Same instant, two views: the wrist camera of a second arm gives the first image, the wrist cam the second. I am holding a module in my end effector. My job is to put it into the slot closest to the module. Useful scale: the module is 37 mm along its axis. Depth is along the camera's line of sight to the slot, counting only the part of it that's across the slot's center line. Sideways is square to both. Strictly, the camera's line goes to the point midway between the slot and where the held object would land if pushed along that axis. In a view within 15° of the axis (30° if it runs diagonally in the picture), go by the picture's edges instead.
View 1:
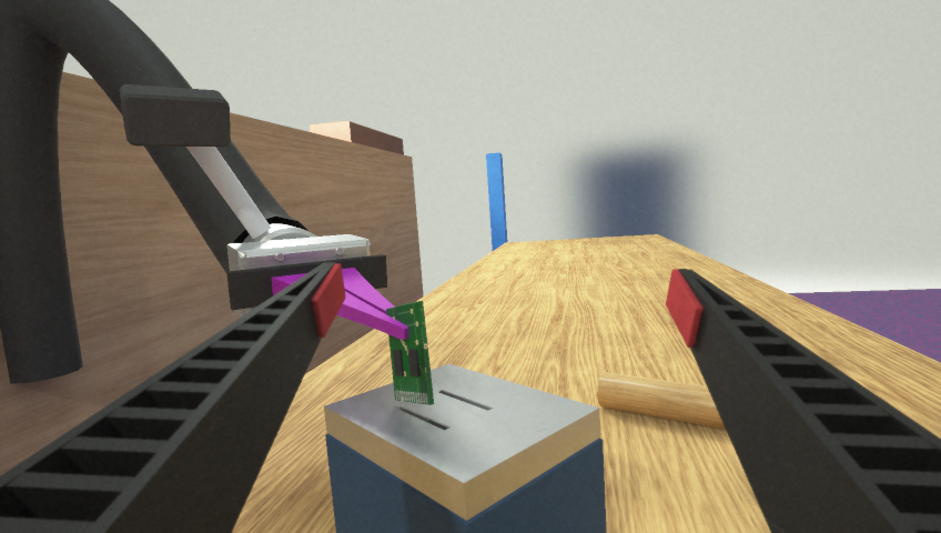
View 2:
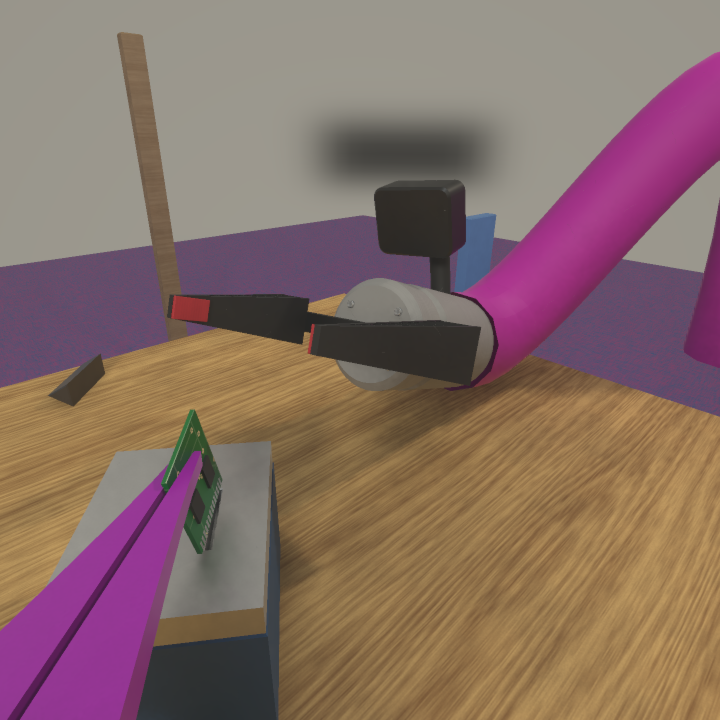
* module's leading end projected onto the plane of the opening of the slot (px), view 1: (414, 414)
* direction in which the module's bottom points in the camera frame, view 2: [0.08, 0.79, 0.61]
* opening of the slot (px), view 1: (420, 416)
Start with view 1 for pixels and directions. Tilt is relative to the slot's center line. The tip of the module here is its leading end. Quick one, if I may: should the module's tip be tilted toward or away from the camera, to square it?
Away
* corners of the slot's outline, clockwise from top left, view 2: (216, 489), (221, 488), (211, 549), (204, 549)
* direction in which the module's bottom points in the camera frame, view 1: [0.12, 0.99, -0.11]
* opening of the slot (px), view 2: (213, 516)
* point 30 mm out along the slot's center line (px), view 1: (414, 338)
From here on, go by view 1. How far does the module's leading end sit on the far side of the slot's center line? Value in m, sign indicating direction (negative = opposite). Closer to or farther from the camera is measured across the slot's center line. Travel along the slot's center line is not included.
0.003
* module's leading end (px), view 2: (211, 514)
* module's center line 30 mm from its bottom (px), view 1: (405, 322)
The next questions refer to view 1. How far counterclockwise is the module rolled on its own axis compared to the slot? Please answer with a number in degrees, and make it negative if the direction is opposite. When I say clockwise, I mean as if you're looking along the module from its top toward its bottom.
-8
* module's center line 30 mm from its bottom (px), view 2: (185, 458)
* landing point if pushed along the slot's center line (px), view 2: (212, 524)
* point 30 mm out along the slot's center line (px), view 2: (203, 448)
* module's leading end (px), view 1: (413, 402)
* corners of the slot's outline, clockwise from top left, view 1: (395, 407), (399, 405), (449, 427), (444, 429)
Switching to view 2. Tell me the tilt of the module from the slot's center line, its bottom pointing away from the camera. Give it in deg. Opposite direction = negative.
10
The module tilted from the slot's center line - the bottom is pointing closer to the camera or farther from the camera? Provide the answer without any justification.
farther
